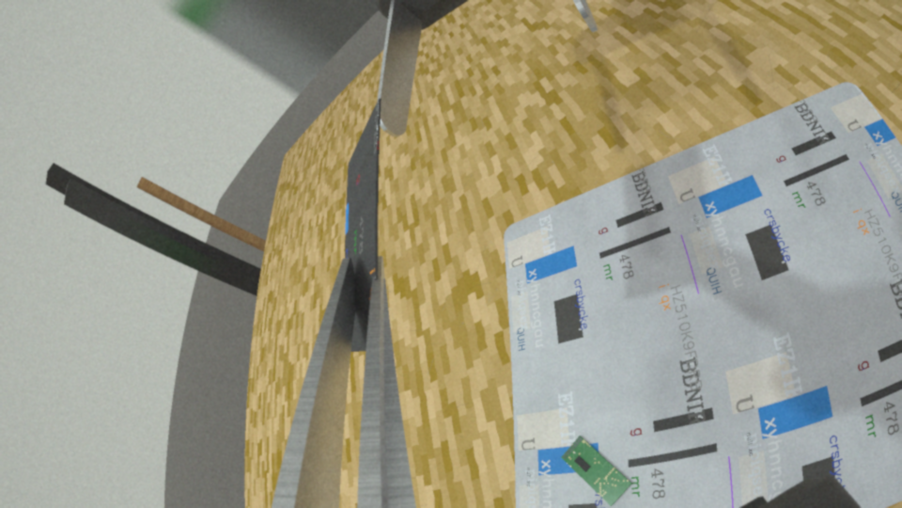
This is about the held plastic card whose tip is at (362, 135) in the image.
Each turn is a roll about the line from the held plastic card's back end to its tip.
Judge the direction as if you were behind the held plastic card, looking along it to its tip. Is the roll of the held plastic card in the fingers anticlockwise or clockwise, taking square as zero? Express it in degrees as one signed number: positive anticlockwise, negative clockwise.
-18.8
